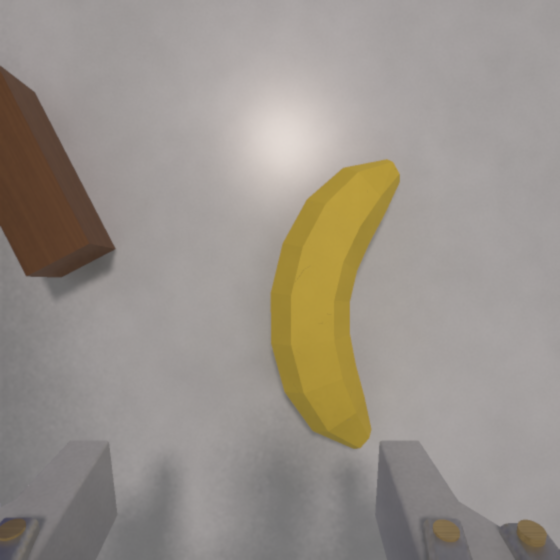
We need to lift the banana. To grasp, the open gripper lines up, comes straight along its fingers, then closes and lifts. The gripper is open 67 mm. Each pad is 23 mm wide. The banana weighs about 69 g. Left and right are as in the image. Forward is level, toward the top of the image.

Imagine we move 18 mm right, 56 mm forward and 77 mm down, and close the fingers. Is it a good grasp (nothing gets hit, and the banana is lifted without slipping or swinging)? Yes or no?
Yes
